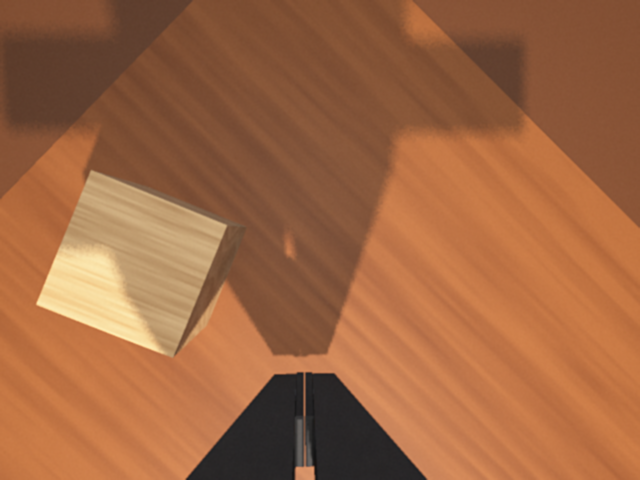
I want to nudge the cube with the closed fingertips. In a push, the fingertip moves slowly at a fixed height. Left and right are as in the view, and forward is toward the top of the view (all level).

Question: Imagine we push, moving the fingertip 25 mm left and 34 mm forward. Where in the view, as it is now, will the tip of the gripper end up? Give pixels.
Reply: (200, 251)

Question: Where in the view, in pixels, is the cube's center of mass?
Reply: (158, 259)

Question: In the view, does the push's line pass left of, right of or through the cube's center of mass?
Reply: Right of it

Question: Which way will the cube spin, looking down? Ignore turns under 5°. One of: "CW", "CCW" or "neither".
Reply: CCW
